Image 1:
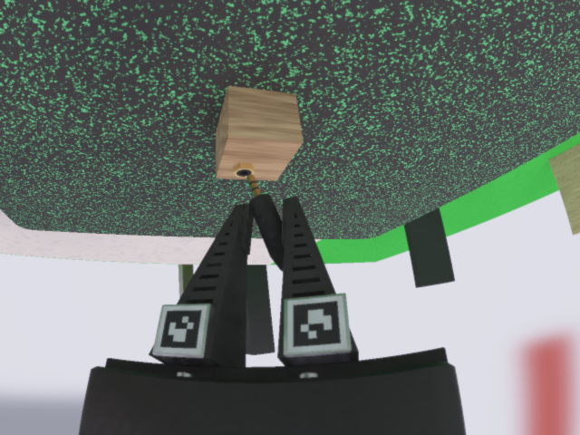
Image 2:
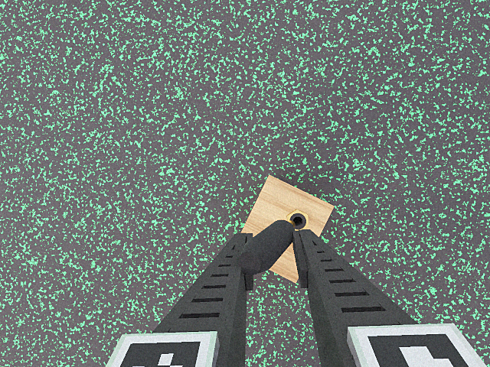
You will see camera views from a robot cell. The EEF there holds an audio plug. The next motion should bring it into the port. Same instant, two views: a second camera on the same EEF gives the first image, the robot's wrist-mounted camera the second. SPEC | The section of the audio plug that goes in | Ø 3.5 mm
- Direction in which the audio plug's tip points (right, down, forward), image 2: [0.39, -0.11, 0.92]
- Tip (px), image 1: (249, 176)
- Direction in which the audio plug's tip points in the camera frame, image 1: [-0.38, -0.81, 0.44]
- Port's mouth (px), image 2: (297, 221)

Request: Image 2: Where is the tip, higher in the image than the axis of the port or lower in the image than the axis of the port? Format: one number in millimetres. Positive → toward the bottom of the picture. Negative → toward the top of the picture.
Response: 1.0
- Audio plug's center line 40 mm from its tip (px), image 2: (257, 255)
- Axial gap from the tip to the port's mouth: 2.6 mm
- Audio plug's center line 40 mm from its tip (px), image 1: (282, 253)

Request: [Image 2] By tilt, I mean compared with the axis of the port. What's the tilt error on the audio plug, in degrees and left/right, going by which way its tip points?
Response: 17° right

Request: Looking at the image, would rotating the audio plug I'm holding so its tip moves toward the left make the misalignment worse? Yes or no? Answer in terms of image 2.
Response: No

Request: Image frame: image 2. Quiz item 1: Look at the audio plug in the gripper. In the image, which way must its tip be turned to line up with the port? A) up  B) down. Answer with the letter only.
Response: B

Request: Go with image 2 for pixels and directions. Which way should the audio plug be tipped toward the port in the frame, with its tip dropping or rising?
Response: dropping
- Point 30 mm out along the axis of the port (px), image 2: (305, 232)
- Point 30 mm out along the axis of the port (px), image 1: (247, 235)
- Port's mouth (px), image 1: (244, 173)

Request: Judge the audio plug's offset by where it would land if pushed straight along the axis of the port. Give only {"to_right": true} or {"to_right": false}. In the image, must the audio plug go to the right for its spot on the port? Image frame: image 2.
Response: {"to_right": true}

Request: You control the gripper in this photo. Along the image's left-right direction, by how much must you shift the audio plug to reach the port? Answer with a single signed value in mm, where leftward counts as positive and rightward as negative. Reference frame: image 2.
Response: -2.9 mm
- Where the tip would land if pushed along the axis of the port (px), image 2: (291, 223)
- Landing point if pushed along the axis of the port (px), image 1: (249, 171)
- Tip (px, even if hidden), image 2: (291, 224)

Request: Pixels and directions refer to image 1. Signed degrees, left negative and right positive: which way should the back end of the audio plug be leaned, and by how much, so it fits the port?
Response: -15°

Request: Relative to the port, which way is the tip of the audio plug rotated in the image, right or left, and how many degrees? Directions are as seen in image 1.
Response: Left, 15 degrees
